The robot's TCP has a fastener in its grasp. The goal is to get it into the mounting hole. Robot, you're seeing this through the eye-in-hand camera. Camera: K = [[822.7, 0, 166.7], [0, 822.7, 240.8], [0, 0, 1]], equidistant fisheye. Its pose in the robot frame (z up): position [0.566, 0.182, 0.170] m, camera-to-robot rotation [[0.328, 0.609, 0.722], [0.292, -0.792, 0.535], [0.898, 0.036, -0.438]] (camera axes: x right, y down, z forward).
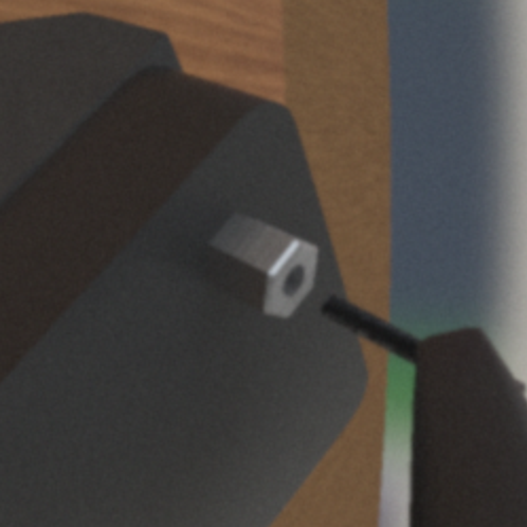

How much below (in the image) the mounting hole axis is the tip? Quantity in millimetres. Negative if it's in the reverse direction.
0.7
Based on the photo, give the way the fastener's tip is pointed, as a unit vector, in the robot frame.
[-0.07, 0.40, -0.91]
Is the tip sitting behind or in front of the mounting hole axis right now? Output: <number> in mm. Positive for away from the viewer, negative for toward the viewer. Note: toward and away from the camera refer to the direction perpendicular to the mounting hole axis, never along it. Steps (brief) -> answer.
Tip at (327, 304), mounting hole at (293, 281)
Gap along the axis ≈ 2.3 mm
Pushed straight in, it lands at (310, 296)
Its miss has a component of 21.9 px away from the viewer
Scale that way ≈ 4.27 px/mm
Offset = 21.9 / 4.27 = 5.1 mm
Answer: 5.1
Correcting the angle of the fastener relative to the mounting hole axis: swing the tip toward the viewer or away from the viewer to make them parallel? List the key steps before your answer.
If it were straight, the fastener would be seen about 64° from end-on
It's seen about 68° from end-on
Its tail end leans 68 - 64 = 4° away from the viewer, so its tip points toward the viewer
Answer: away
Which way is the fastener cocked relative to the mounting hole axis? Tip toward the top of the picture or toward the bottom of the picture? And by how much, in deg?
up, 1 degree
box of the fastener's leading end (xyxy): [319, 292, 335, 316]
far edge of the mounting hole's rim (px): (301, 284)
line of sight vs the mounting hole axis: 61 degrees
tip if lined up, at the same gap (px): (311, 289)
